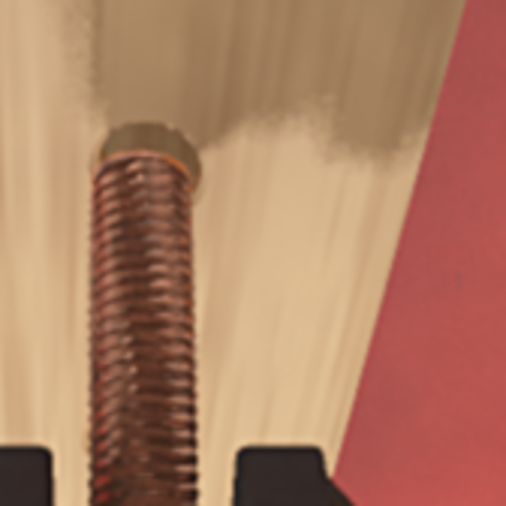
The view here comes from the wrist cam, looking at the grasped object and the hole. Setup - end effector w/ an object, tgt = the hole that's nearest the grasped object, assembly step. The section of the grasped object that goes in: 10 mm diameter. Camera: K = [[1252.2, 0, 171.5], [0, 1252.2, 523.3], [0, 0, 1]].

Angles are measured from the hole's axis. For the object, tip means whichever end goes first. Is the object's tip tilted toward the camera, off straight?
Yes.

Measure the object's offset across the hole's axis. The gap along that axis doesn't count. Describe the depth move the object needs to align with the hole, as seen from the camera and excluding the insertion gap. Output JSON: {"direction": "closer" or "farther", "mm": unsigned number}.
{"direction": "farther", "mm": 3}

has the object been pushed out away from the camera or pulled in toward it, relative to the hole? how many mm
pulled in toward the camera, 3 mm

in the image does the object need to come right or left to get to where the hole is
right

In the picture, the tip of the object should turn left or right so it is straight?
right

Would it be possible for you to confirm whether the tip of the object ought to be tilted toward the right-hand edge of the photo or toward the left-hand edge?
It ought to be tilted toward the right-hand edge.

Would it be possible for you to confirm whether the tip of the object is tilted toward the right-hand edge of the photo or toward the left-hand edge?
It is tilted toward the left-hand edge.
